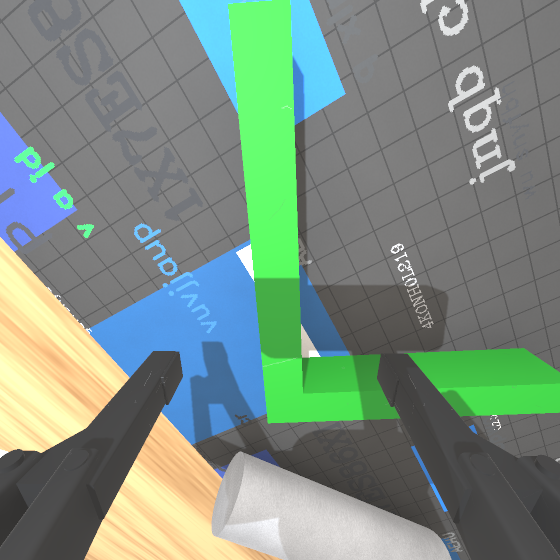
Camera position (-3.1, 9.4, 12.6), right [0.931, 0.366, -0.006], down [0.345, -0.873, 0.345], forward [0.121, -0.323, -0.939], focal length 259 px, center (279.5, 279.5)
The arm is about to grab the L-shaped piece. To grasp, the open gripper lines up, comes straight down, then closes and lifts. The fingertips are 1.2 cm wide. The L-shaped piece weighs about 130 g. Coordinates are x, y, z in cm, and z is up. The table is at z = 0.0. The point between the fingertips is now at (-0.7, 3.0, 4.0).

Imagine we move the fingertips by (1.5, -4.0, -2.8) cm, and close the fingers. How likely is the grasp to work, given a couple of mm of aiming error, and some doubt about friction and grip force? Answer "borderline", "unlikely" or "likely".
unlikely
